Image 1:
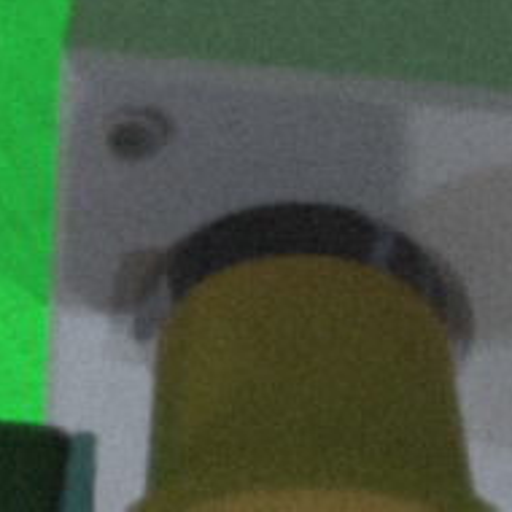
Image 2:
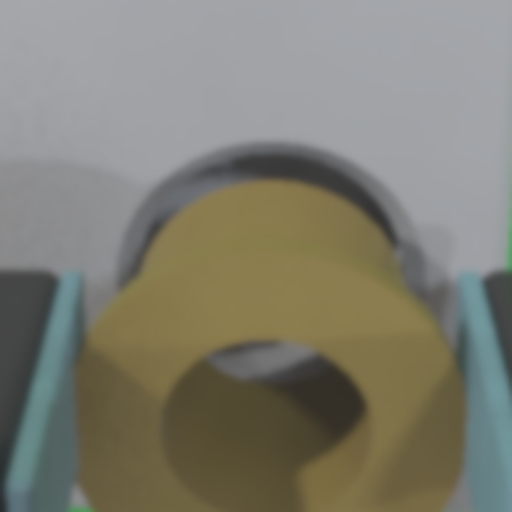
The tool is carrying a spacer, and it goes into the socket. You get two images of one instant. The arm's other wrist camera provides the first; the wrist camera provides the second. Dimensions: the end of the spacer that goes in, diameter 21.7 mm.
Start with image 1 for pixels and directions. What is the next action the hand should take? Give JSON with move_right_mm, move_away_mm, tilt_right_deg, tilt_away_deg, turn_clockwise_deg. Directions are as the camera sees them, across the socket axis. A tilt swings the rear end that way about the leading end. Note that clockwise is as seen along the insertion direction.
{"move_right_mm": 0.1, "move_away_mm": 0.0, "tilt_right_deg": 0, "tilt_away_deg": 0, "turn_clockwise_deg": 0}

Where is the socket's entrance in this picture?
(302, 329)

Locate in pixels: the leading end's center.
(302, 364)

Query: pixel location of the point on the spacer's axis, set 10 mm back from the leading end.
(308, 496)

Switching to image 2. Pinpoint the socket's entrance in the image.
(271, 283)

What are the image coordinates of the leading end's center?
(271, 301)

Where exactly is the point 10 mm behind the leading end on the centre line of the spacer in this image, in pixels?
(269, 364)

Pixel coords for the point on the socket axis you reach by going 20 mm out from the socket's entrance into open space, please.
(267, 411)

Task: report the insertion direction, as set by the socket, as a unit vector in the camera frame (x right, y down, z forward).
[0.02, -0.43, 0.90]

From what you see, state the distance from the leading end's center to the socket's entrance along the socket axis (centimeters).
0.31

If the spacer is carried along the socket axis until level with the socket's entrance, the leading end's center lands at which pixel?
(272, 283)

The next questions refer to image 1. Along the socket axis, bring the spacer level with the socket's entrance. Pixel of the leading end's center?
(301, 329)
